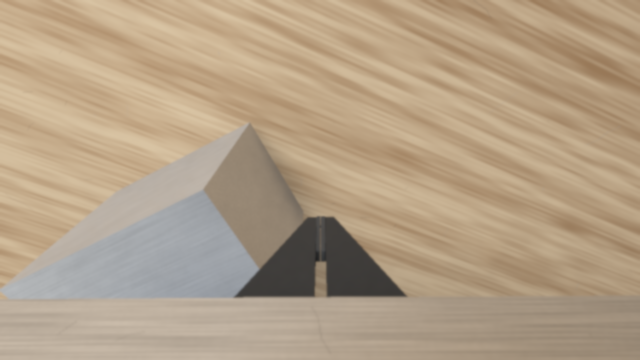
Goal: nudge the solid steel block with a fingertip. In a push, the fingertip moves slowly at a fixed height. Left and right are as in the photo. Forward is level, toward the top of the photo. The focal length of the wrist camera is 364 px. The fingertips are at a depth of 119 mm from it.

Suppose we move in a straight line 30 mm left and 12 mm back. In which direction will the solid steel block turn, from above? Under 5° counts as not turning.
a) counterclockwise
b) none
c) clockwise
b

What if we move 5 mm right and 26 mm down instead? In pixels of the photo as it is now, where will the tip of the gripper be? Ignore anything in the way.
[333, 186]

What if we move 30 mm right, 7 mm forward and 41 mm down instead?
[392, 158]
